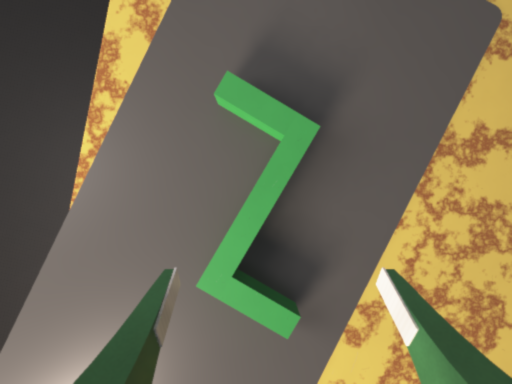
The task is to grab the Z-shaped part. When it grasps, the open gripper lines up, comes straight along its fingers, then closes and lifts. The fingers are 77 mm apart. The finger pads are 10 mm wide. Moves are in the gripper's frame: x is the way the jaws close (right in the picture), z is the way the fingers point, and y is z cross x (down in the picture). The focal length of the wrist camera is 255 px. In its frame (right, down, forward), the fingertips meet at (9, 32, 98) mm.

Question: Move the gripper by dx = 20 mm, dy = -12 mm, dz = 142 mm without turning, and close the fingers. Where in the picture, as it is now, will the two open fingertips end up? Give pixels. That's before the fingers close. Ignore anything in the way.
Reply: (243, 129) and (335, 130)

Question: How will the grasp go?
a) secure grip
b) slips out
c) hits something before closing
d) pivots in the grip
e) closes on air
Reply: b
